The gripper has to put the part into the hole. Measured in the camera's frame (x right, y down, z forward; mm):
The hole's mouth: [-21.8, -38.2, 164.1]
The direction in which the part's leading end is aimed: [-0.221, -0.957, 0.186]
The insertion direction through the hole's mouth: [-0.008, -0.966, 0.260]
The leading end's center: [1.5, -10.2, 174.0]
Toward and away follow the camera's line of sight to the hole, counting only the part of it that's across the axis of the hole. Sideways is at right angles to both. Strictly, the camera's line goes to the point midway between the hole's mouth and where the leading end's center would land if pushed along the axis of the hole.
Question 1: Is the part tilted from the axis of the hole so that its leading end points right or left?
Left

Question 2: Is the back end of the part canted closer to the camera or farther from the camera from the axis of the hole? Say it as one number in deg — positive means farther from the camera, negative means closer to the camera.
3

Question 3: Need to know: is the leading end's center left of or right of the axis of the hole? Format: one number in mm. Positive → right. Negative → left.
24.2

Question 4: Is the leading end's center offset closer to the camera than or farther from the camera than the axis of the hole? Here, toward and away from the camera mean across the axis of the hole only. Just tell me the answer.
Farther
